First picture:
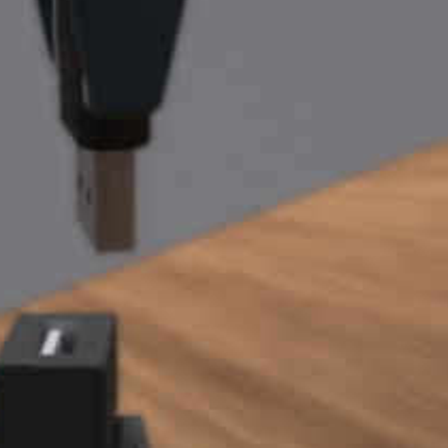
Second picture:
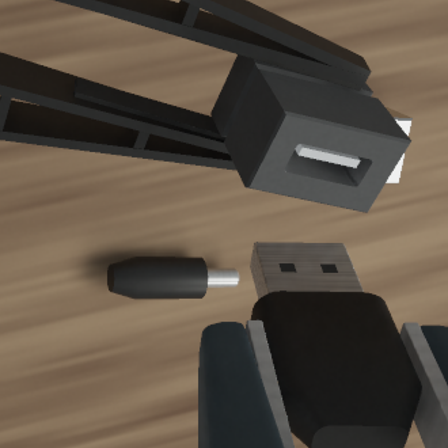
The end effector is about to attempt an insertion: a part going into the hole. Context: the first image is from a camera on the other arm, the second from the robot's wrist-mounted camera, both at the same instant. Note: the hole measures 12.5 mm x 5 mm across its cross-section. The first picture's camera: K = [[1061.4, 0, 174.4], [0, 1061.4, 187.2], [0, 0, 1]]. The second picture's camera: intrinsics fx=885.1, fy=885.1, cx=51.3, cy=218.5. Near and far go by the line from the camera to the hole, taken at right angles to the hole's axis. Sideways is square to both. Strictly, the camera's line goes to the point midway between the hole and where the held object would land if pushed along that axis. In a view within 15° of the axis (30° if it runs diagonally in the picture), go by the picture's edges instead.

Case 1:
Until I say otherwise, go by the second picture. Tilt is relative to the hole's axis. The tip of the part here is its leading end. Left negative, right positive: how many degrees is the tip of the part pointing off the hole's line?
4.6°
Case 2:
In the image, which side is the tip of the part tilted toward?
Right
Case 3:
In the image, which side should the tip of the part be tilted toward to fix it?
Left
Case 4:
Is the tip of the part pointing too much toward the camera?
No
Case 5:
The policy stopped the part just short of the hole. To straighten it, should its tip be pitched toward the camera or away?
Its tip should be pitched toward the camera.
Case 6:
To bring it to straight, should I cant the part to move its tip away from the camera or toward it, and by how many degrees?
Tip toward the camera, 4.4°
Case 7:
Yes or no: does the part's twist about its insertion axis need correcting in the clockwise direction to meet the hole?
Yes
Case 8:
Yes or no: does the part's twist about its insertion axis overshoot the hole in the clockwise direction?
No
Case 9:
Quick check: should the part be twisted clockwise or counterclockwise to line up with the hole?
clockwise
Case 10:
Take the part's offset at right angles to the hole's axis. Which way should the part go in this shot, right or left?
It should go right.
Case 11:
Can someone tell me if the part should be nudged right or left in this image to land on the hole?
It should be nudged right.
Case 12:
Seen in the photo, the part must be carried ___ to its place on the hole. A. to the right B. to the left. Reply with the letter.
A
